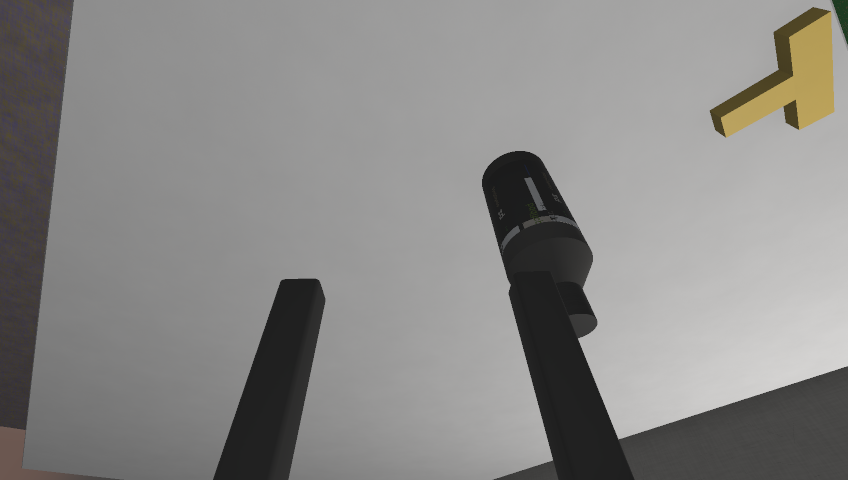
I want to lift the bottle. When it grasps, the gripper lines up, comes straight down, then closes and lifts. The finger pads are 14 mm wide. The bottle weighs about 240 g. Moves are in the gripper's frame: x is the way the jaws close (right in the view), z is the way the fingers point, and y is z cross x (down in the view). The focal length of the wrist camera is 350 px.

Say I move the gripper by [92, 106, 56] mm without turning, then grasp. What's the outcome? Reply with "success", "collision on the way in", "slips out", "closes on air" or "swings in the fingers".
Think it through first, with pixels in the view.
Open fingertips: [502, 319] and [599, 315]
Their height above the table: 133 mm
Way in: clear.
Between the pads: nothing. They close 4 mm to the side of it.
Answer: closes on air
